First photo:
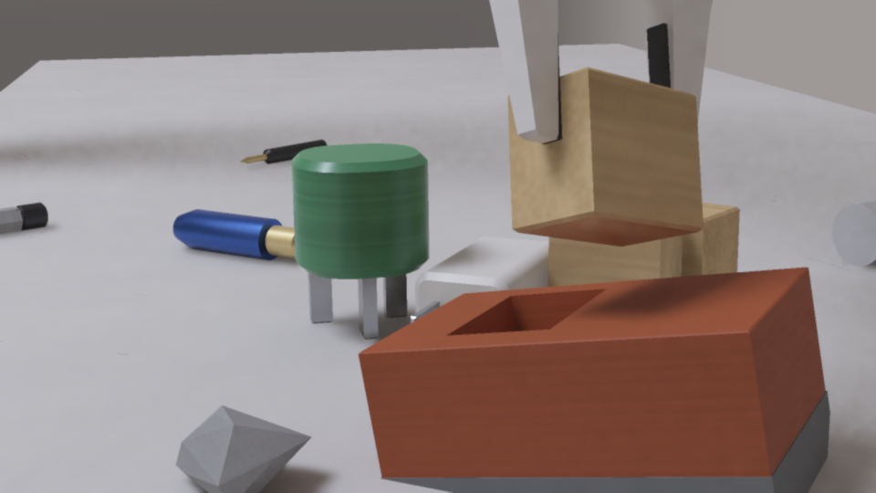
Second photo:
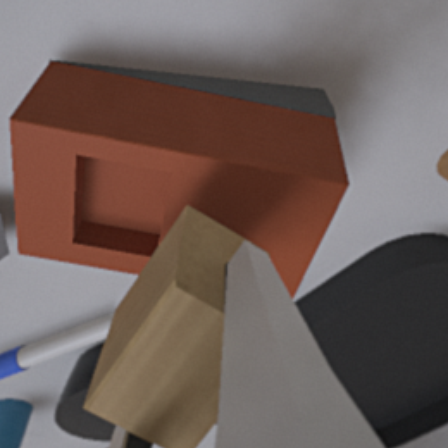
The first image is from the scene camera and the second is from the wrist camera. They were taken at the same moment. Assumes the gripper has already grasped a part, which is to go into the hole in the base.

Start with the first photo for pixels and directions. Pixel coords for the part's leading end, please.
(608,232)
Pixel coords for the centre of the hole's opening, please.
(528,311)
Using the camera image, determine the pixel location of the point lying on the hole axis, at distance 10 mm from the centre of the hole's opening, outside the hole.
(521,265)
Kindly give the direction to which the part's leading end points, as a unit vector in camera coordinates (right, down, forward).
[0.02, 0.99, -0.17]
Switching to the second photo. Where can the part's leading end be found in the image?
(191,279)
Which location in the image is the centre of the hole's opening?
(119,210)
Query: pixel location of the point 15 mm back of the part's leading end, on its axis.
(186,322)
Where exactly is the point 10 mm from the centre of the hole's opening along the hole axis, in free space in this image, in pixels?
(109,241)
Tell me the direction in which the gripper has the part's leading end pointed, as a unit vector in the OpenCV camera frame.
[0.00, -0.25, 0.97]
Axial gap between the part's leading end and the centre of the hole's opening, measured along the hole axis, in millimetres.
15 mm
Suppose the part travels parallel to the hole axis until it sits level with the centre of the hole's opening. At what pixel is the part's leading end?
(198,228)
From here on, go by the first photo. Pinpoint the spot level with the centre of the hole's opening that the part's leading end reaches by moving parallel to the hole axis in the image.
(620,306)
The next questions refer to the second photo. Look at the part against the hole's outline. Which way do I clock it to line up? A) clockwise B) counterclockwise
B
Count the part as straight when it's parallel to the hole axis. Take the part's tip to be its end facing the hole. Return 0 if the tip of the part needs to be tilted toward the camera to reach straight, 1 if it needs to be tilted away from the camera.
0
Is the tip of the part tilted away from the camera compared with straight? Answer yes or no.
yes
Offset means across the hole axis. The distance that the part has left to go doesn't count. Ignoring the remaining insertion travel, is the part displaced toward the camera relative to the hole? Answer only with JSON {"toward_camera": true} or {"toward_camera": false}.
{"toward_camera": false}
